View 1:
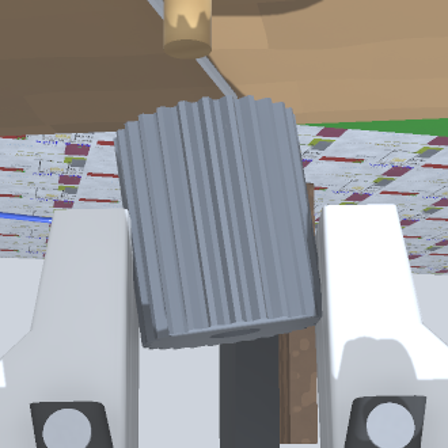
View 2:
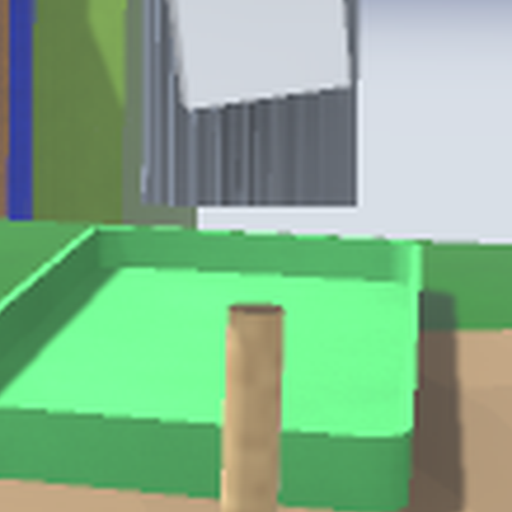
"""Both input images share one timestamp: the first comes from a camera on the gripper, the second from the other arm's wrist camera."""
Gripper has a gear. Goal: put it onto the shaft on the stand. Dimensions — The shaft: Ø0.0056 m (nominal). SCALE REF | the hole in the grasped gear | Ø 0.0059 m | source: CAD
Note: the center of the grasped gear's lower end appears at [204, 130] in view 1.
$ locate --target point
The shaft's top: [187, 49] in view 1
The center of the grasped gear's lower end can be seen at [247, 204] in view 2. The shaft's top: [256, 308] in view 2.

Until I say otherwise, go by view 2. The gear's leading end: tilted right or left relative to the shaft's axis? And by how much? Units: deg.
1° right
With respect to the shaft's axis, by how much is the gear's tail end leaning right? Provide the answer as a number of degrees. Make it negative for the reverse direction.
-1
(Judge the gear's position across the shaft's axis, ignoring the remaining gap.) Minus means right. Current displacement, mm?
1.2 mm
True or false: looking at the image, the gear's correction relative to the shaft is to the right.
True
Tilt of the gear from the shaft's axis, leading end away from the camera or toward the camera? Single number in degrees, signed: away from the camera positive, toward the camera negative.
-8
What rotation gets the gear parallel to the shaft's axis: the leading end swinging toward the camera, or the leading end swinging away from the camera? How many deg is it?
8° away
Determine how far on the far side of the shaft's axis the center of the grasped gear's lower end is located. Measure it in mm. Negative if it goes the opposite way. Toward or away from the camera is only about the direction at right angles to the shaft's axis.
+1.9
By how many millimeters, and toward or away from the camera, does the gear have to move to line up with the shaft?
1.9 mm toward the camera.
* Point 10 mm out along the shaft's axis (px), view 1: [187, 133]
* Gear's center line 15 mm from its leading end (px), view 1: [223, 259]
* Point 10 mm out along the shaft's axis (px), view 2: [259, 208]
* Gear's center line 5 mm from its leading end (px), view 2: [248, 154]
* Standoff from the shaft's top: 10.0 mm
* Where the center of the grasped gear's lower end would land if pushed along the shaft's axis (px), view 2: [244, 303]
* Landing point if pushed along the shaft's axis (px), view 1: [204, 46]
